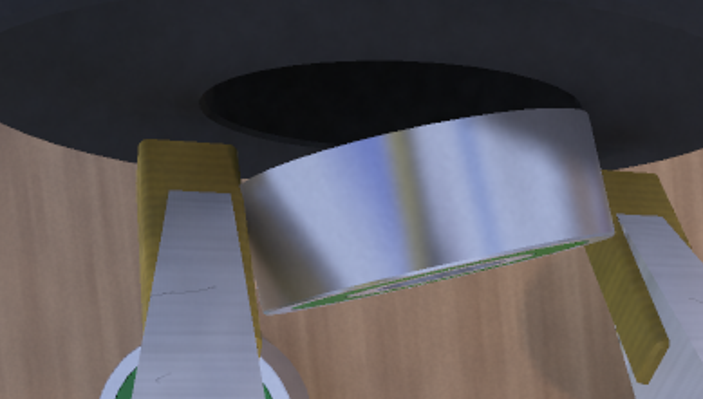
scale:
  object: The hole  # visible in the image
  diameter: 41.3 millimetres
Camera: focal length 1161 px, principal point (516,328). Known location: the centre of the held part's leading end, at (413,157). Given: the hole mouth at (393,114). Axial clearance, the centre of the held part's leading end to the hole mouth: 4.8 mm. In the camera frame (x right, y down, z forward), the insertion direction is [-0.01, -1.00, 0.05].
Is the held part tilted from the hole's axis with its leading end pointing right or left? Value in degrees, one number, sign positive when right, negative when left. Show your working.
Leading end at (413,157)
10 mm back along its center line: (433,243)
If it were straight, that would be at (414,245)
The difference has a component of 19.6 px right
At about 8.85 px/mm, that's 19.6 / 8.85 = 2.2 mm
Its rear end leans asin(2.2 / 10) = 13° that way, so its leading end points left
Answer: -13
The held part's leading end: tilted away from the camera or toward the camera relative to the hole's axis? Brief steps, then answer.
If it were straight, the held part would be seen about 78° from end-on
It's seen about 82° from end-on
Its rear end leans 82 - 78 = 4° away from the camera, so its leading end points toward the camera
Answer: Toward
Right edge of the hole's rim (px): (574,116)
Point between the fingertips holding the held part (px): (414,179)
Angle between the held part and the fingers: 40 degrees
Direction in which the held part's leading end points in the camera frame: [-0.22, -0.97, -0.02]
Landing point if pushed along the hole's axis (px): (413,115)
